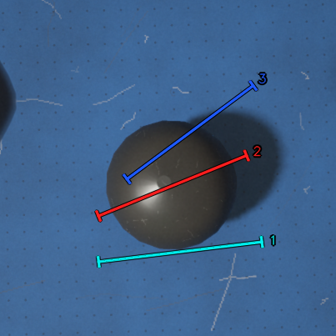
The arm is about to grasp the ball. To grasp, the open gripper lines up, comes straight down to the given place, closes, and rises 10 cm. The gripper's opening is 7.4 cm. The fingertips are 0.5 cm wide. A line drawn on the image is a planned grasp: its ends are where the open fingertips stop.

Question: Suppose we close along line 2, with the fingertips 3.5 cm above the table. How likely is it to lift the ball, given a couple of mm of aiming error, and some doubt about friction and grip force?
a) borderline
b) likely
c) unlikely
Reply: b
